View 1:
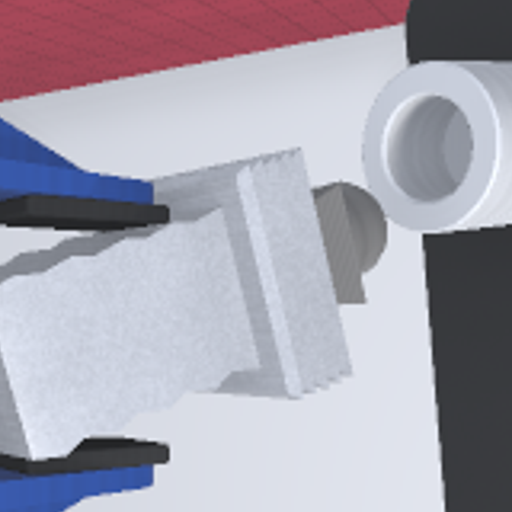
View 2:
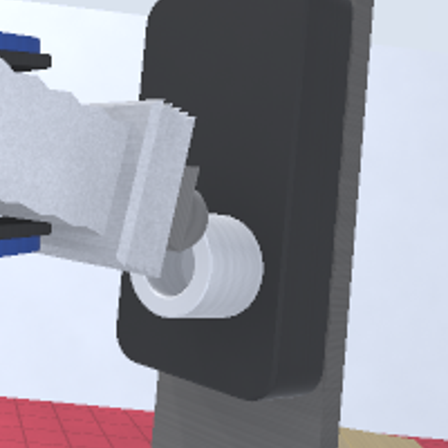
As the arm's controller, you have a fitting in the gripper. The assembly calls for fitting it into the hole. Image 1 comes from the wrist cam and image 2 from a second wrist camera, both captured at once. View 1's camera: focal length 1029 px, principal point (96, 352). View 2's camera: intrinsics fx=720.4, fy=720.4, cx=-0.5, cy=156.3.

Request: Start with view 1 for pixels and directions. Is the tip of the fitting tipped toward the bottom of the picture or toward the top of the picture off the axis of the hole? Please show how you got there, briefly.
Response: Tip at (355, 225)
50 mm back along its center line: (80, 329)
If it were straight, that would be at (70, 256)
The difference has a component of 73.8 px toward the bottom of the picture
At about 8.1 px/mm, that's 73.8 / 8.1 = 9.1 mm
Its rear end leans asin(9.1 / 50) = 10° that way, so its tip points toward the top of the picture
Answer: Up
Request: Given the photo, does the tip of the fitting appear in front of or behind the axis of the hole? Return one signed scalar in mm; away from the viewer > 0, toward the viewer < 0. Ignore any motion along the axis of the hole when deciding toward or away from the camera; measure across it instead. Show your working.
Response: View 1: tip at (355, 225), hole at (425, 148)
View 2: tip at (184, 221), hole at (166, 262)
Let g be the gap along the axis, d the offset away from view 1's camera, and s the offset downward in view 1
s ≈ 10.2 mm
In view 1 it looks 9.9 mm out along the axis: 0.63 g + 0.78 d - 0.04 s = 9.9
In view 2 it looks -3.3 mm out along the axis: 0.67 g - 0.74 d - 0.11 s = -3.3
Solving: g = 6.0 mm, d = 8.4 mm
Answer: 8.4
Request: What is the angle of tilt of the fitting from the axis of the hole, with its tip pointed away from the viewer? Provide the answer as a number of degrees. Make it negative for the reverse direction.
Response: -1
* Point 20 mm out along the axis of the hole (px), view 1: (325, 154)
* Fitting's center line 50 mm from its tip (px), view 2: (2, 148)
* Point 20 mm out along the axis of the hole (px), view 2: (101, 258)
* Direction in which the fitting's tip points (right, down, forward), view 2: [0.77, 0.30, 0.56]
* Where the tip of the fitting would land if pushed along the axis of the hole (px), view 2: (202, 223)
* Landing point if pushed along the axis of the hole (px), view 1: (382, 222)
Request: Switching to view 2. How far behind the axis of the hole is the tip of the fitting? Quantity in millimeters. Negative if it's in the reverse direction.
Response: -9.4
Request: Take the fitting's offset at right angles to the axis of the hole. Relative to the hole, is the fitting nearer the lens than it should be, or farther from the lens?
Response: Nearer
